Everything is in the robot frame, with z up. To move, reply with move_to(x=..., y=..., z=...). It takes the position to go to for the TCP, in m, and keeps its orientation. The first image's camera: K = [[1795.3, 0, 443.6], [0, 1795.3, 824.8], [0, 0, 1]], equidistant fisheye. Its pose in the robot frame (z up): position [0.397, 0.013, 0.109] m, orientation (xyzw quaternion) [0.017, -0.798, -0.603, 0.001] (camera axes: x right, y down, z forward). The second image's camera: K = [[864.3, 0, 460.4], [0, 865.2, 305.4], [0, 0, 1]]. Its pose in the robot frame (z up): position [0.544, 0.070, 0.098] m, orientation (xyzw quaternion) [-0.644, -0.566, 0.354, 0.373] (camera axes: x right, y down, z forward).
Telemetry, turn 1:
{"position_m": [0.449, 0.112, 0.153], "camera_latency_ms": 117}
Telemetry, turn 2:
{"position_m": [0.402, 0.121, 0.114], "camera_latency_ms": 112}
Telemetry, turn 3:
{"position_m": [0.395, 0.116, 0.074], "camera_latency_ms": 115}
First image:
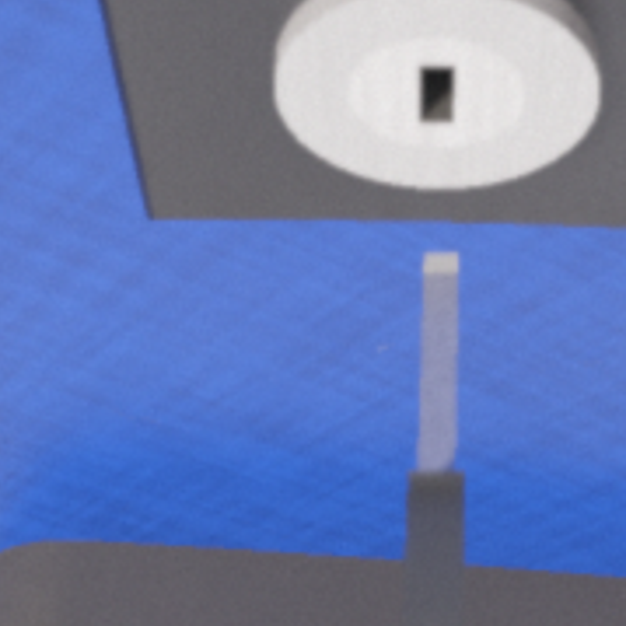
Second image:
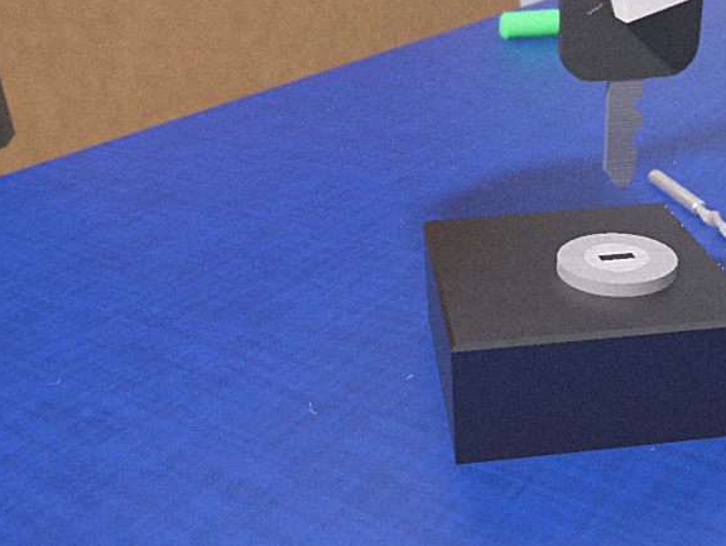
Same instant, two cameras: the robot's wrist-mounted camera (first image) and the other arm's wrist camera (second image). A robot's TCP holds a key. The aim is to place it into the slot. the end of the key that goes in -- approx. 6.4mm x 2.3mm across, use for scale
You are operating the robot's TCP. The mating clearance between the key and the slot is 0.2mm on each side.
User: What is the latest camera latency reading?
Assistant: 115 ms

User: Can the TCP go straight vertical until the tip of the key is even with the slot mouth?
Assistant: move_to(x=0.395, y=0.116, z=0.060)

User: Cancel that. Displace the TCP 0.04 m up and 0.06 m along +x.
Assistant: move_to(x=0.455, y=0.116, z=0.114)
